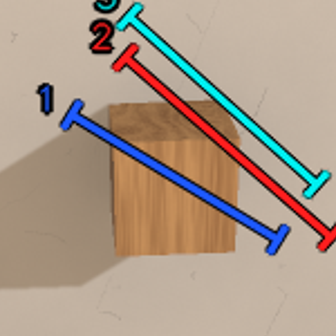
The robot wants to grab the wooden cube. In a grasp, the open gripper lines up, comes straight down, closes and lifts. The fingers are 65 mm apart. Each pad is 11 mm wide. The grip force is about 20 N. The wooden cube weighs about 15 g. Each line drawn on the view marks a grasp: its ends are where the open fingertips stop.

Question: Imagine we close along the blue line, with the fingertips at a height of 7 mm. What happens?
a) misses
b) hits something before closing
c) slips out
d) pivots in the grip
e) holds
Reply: e
